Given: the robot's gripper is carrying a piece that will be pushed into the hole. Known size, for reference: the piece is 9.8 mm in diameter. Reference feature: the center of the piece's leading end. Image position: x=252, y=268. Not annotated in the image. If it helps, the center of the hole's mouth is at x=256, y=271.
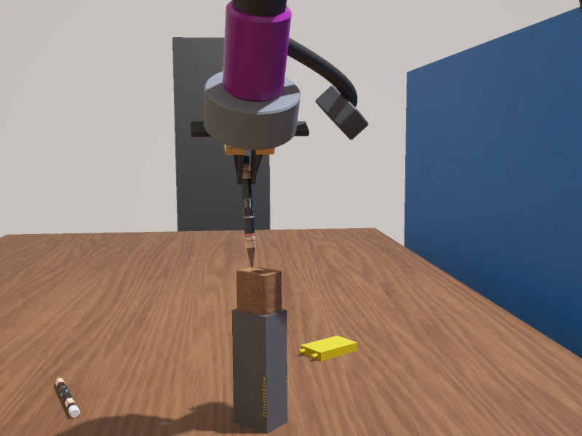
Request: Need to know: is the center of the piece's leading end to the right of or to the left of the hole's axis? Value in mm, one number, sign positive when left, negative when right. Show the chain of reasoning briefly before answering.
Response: Leading end at x=252, y=268, hole at x=256, y=271
Gap along the axis ≈ 4.0 mm
Pushed straight in, it lands at x=252, y=272
Its miss has a component of 4.6 px left
Scale that way ≈ 1.05 px/mm
Offset = 4.6 / 1.05 = 4.4 mm
Final answer: +4.4
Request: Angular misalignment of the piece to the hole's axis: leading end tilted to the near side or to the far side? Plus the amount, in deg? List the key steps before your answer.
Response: If it were straight, the piece would be seen about 79° from end-on
It's seen about 86° from end-on
Its back end leans 86 - 79 = 7° to the far side, so its leading end points to the near side
Final answer: near side, 7 deg
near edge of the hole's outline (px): x=256, y=272
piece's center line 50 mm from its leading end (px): x=248, y=215
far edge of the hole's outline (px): x=256, y=270
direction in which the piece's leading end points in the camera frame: [0.07, 1.00, 0.00]
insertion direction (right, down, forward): [0.01, 0.99, 0.12]
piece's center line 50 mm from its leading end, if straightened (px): x=251, y=216
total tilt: 8 deg
